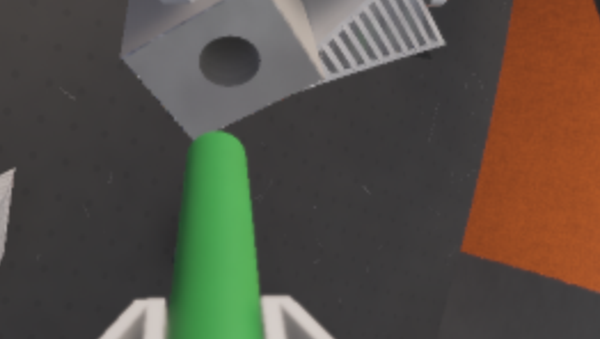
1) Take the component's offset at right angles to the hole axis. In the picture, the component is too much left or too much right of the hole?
Too much left
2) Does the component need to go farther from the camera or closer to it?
Closer to the camera, by 1 mm.
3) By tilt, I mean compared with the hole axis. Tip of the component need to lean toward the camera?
Yes
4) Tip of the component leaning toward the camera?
No
